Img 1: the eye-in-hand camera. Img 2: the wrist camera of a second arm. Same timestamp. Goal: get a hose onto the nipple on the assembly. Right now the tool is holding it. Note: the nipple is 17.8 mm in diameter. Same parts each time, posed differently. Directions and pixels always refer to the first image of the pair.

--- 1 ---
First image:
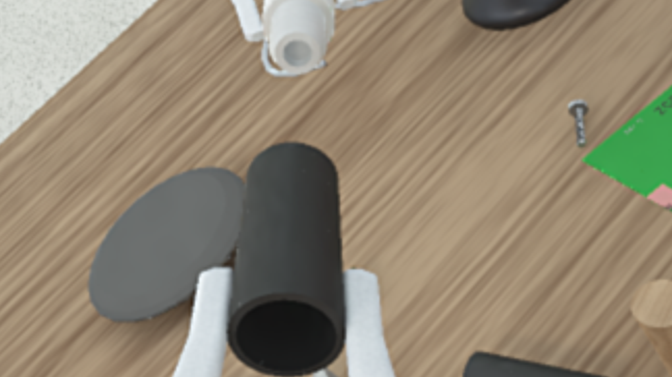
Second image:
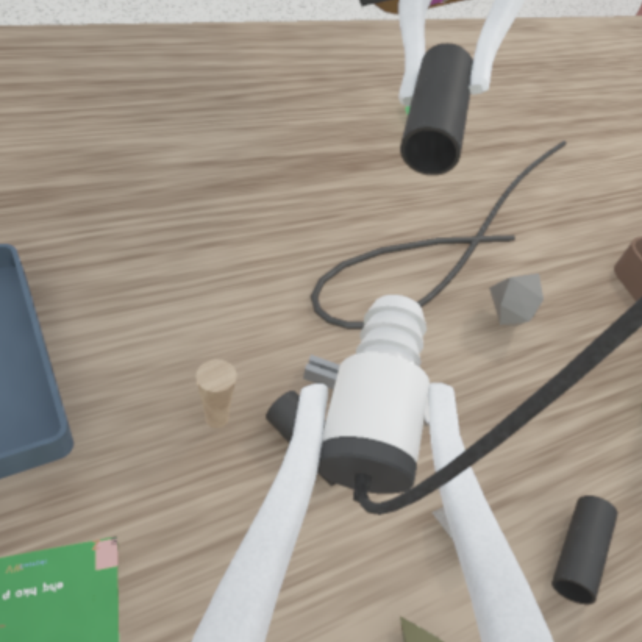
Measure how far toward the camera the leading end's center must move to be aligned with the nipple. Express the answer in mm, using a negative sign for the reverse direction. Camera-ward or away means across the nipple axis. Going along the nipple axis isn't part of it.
0.0
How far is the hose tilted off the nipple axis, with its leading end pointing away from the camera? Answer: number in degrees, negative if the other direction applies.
0
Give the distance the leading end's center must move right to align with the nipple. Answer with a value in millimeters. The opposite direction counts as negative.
0.0
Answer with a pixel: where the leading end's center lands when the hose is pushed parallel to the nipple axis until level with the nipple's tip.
(297, 53)

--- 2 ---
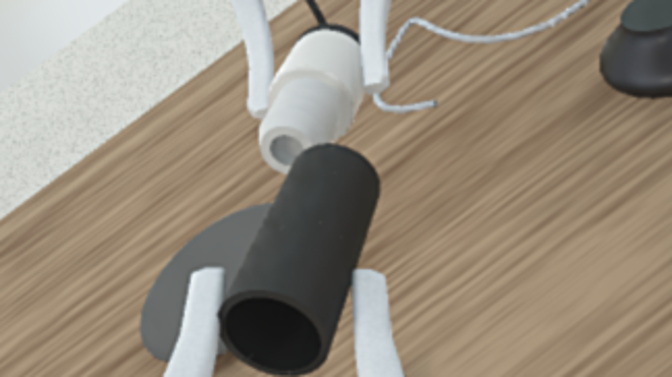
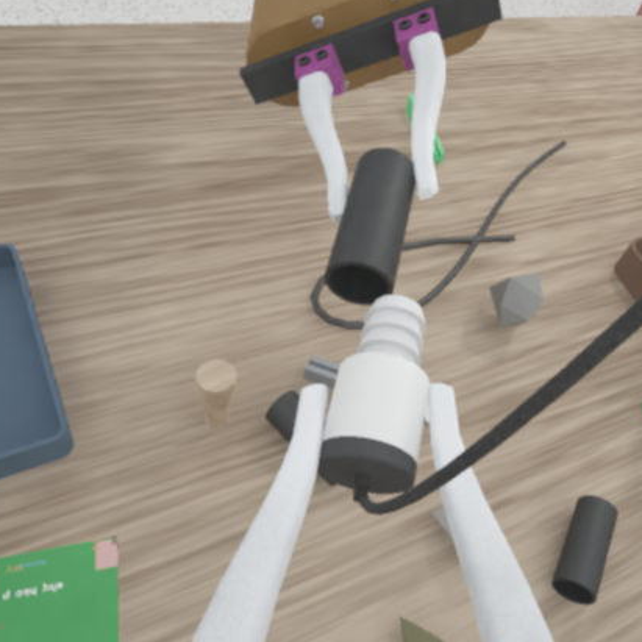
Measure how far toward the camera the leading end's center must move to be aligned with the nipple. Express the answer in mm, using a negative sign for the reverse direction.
-5.0
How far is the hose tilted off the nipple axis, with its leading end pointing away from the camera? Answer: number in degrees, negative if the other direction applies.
0
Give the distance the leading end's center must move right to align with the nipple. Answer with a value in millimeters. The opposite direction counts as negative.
-13.5
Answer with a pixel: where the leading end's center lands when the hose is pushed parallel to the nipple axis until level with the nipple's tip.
(344, 158)
